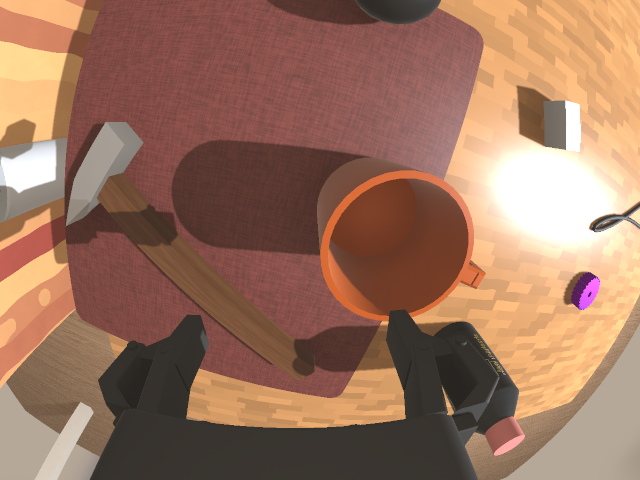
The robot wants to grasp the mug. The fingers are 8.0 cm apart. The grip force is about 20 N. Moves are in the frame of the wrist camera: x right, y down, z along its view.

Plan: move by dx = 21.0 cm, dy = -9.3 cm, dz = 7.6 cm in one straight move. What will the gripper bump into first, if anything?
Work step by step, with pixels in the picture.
Path of the gripper's tip: (294, 331) to (542, 179)
Height above the table: 10.8 cm to 1.1 cm
After 6.4 cm, a finger hits the mug at (323, 277).
Answer: The mug

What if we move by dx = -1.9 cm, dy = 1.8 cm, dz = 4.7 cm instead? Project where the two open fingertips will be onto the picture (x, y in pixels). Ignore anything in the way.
(208, 332) and (336, 332)

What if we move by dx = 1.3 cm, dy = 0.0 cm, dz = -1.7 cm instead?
(220, 346) and (431, 337)

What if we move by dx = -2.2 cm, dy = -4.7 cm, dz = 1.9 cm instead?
(178, 226) and (334, 219)

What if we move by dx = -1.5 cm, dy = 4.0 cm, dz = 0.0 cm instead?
(187, 400) and (349, 405)
